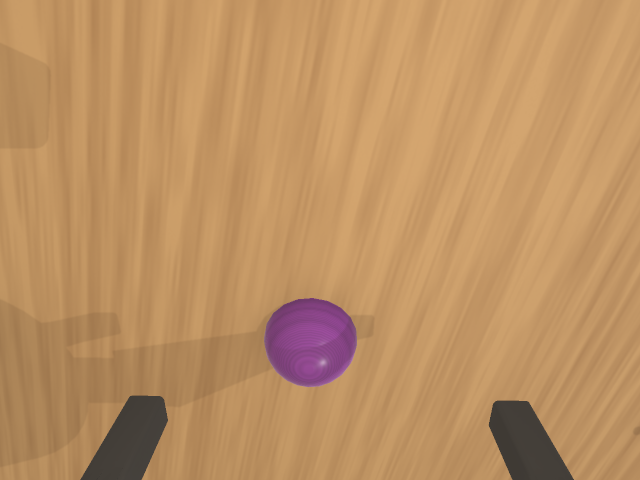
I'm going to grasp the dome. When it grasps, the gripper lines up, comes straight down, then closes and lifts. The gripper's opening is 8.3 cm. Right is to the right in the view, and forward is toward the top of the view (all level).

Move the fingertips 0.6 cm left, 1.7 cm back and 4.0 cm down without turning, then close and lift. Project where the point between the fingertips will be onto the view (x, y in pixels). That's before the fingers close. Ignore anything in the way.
[311, 360]

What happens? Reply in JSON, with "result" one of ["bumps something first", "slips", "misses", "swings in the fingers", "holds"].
{"result": "slips"}
